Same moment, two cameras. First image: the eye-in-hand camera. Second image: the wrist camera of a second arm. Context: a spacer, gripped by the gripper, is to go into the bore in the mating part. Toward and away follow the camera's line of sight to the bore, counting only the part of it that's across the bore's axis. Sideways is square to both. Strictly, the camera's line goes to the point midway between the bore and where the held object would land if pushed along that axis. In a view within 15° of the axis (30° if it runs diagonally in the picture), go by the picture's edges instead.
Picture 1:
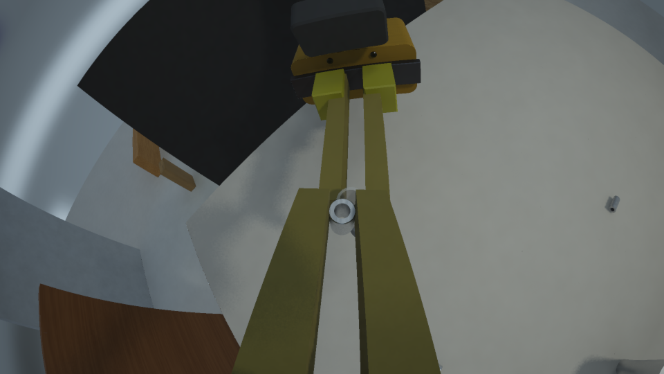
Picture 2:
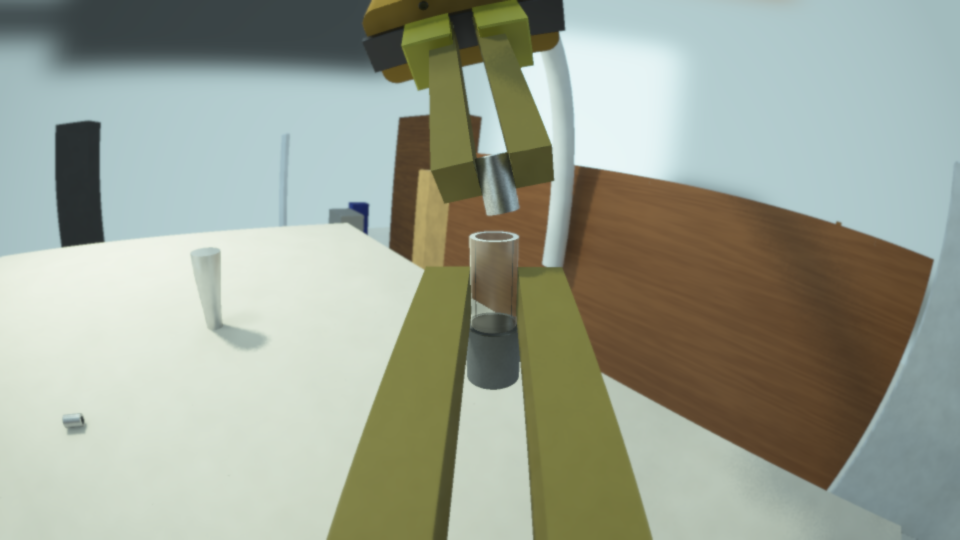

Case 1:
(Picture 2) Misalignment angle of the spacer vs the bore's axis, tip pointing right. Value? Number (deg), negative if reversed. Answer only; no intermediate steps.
+12
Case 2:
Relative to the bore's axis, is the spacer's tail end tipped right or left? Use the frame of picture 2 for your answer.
Left
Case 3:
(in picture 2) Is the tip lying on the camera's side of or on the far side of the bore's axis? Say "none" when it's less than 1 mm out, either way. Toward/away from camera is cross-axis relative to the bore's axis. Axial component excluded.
Far side
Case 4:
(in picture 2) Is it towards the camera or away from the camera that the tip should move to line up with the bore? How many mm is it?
Towards, 12.9 mm
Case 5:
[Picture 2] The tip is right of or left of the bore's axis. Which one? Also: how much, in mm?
Right, 2.5 mm
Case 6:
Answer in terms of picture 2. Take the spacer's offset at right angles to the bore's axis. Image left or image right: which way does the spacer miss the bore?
Image right
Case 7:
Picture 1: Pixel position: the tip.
[341, 223]
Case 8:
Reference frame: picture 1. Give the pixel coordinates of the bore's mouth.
[350, 199]
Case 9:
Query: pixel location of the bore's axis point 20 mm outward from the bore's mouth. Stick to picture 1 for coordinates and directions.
[341, 180]
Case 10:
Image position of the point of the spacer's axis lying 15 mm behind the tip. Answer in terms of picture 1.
[342, 212]
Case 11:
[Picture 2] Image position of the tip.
[503, 211]
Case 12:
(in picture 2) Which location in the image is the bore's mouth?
[494, 236]
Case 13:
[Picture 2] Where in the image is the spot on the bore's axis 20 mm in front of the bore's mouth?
[494, 161]
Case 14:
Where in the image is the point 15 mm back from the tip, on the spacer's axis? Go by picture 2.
[492, 162]
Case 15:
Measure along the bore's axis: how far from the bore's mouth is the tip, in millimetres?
4.9 mm
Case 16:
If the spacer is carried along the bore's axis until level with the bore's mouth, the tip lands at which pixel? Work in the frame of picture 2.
[503, 227]
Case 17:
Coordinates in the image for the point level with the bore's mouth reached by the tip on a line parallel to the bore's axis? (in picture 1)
[344, 226]
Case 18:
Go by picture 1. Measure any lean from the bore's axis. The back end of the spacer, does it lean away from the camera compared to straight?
No
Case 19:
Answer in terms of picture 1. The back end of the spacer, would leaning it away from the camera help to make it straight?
Yes
